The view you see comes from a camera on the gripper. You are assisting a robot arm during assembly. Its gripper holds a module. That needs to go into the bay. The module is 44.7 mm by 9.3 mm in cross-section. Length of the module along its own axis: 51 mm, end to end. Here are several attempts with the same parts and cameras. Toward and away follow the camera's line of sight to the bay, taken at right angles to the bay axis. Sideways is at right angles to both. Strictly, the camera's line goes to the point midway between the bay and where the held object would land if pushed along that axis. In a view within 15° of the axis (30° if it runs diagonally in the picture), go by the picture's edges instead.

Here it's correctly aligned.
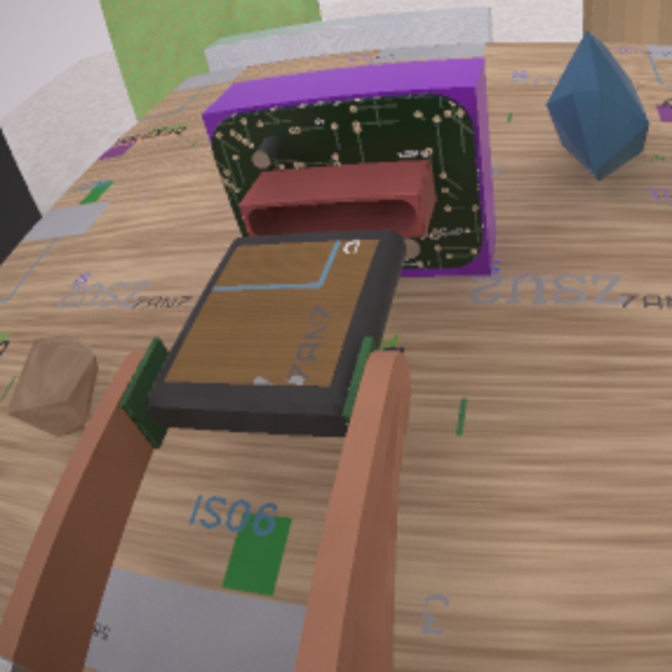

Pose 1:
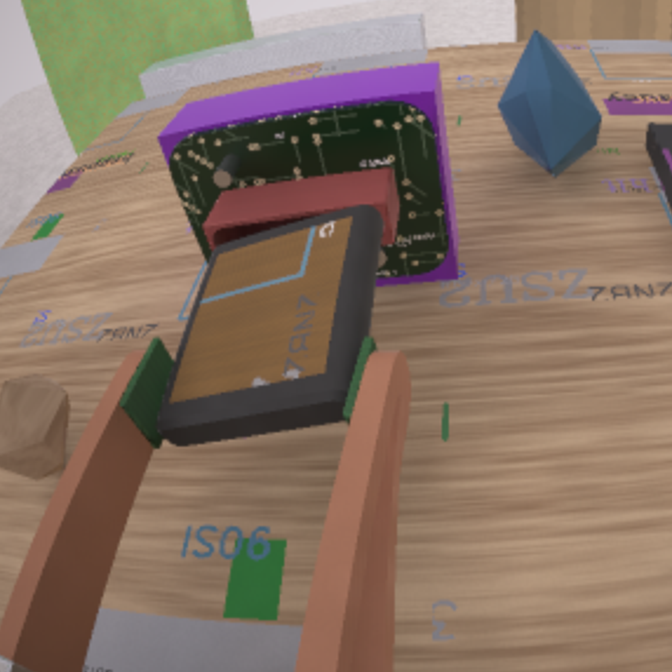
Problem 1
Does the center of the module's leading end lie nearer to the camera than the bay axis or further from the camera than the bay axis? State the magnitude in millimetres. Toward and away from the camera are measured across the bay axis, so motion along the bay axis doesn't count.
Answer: 4.1 mm nearer
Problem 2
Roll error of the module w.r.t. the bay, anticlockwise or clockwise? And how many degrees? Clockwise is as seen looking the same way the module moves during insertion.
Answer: 10° anticlockwise
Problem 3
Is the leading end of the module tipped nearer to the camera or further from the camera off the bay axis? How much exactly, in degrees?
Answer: 5° nearer
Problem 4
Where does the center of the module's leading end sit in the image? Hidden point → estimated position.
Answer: (294, 235)

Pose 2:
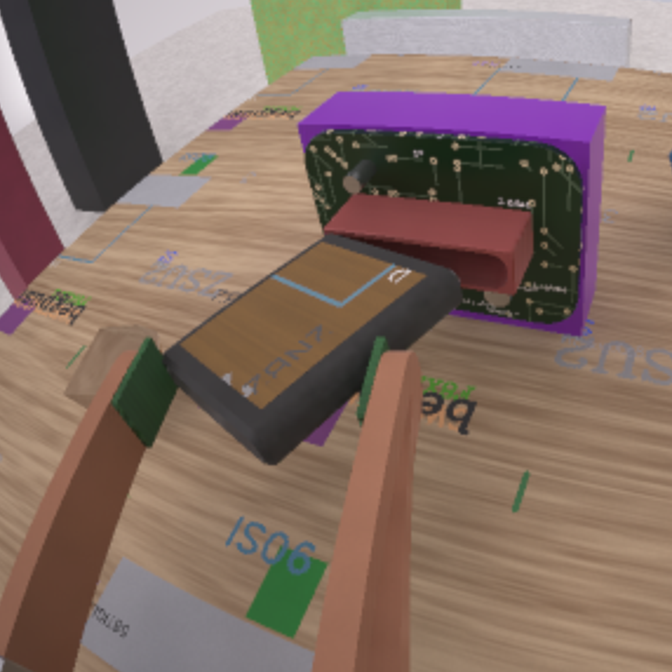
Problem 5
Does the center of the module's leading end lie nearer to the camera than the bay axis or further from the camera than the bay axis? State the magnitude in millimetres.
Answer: 3.0 mm nearer
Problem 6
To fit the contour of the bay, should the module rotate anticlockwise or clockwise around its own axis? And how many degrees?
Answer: 8° clockwise
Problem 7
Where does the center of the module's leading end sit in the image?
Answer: (391, 263)

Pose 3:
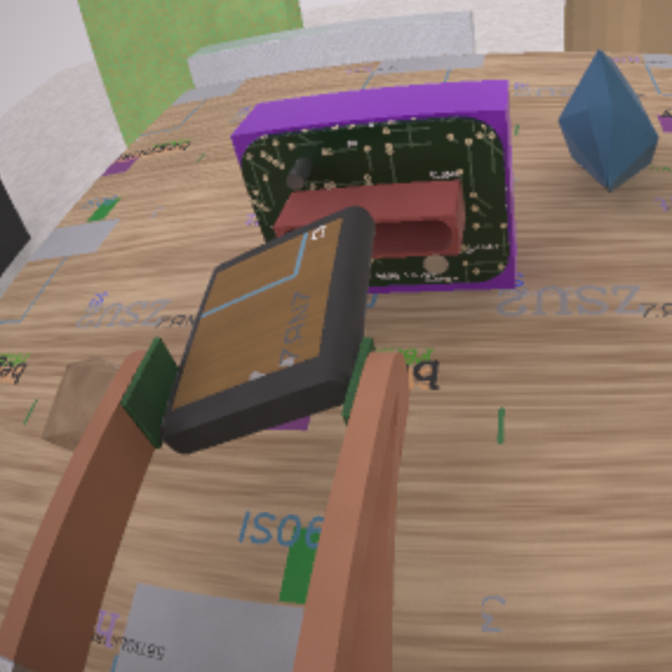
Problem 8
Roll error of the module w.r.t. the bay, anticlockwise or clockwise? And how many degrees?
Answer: 16° anticlockwise
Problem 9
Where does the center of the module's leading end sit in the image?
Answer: (290, 247)

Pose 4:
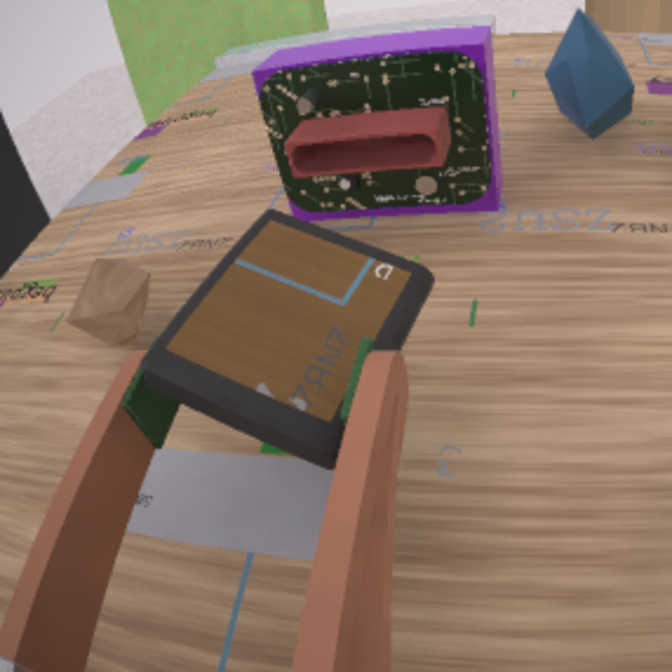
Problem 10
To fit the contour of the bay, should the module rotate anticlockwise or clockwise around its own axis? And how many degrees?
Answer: 20° anticlockwise
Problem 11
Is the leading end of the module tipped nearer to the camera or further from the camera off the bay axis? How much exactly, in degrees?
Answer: 6° nearer
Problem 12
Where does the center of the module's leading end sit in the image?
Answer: (346, 247)

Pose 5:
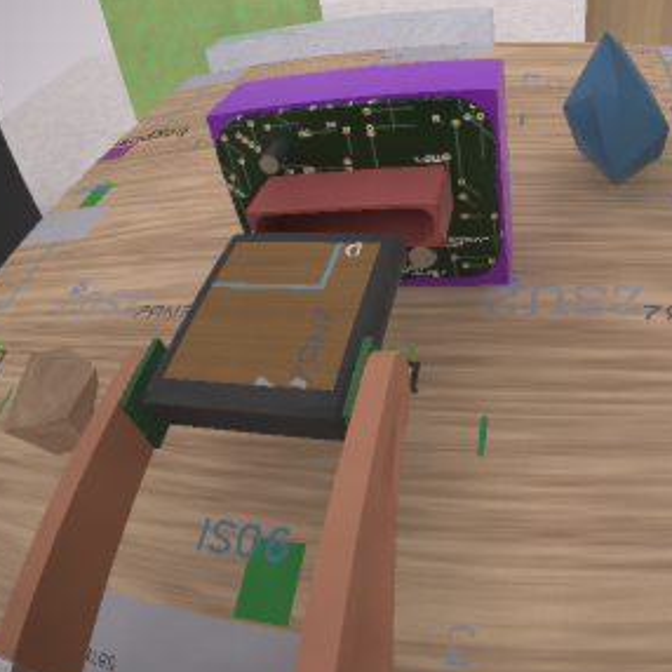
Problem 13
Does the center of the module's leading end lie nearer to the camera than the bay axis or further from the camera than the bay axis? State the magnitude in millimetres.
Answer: 4.8 mm further
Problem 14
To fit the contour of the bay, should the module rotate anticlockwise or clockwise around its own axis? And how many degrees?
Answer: 3° anticlockwise
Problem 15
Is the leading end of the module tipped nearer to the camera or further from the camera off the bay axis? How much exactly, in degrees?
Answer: 0°
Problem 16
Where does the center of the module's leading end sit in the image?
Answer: (316, 245)

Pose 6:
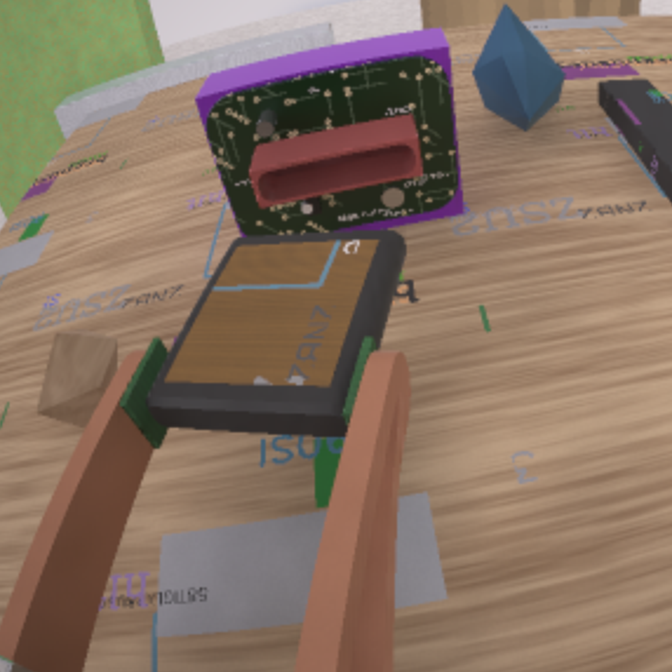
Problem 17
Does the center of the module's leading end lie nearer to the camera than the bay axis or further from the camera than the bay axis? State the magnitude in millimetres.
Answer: 1.5 mm further
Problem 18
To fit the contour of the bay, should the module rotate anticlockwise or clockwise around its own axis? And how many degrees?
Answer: 1° clockwise
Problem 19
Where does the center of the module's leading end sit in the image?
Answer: (316, 245)

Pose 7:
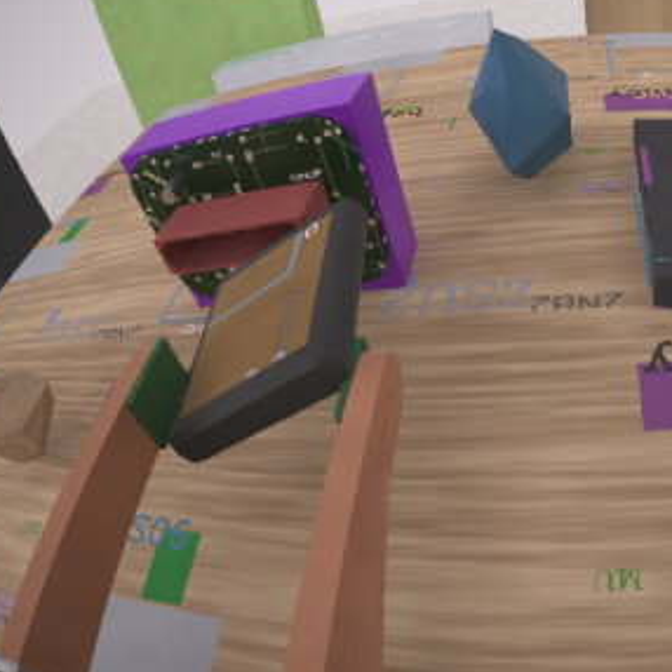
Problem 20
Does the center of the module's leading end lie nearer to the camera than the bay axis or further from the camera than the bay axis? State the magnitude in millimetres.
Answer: 15.7 mm nearer
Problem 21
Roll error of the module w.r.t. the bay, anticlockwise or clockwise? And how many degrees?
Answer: 20° anticlockwise
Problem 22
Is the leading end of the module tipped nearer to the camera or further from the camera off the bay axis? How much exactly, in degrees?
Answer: 8° further
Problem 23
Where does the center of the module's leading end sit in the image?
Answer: (289, 250)
